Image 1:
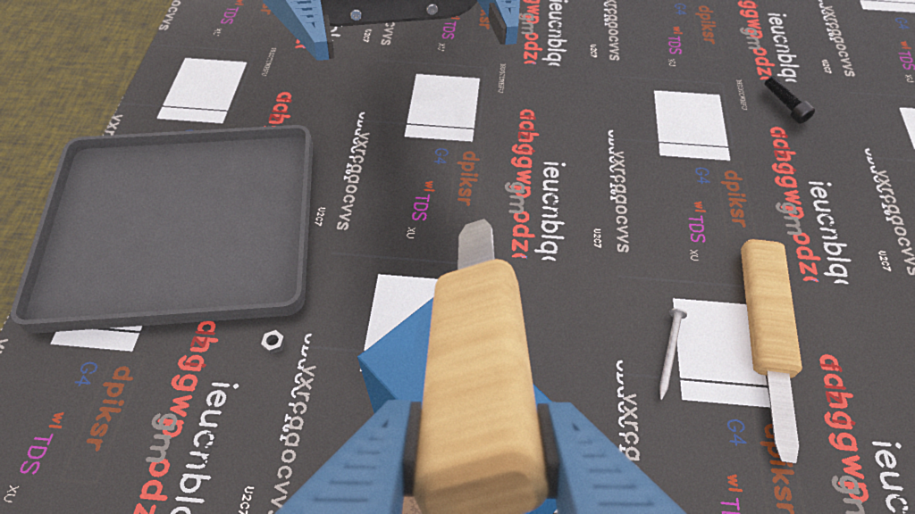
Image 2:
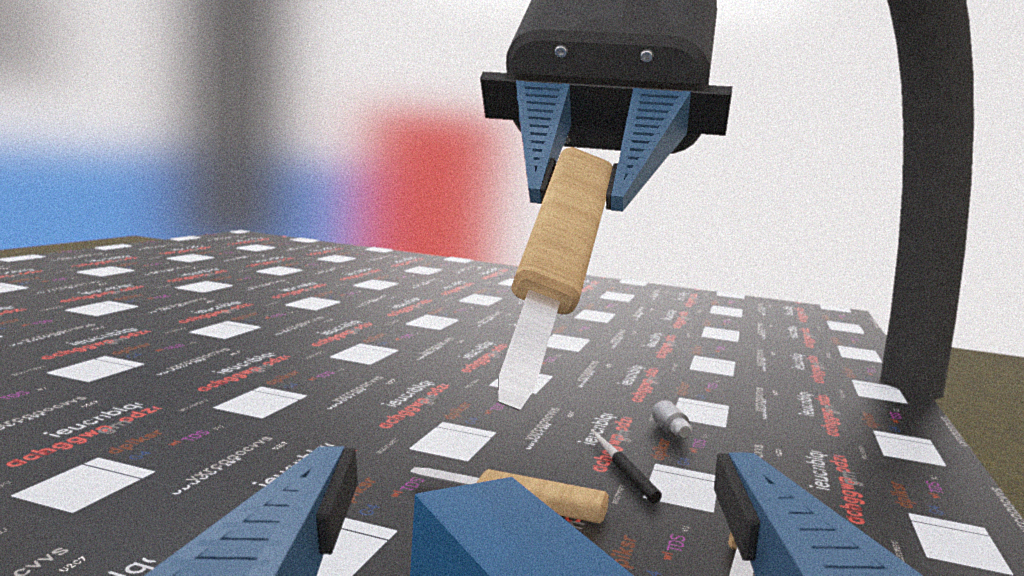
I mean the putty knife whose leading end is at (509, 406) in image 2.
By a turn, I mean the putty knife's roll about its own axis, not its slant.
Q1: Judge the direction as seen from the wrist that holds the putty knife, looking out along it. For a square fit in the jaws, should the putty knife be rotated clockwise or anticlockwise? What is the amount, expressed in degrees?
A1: 20 deg clockwise

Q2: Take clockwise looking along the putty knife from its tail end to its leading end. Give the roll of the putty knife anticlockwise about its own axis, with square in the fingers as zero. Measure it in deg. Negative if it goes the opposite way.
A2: 20

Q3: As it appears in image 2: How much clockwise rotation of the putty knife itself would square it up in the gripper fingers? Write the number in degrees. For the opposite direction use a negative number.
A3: -20

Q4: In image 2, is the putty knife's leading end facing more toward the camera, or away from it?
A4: Toward
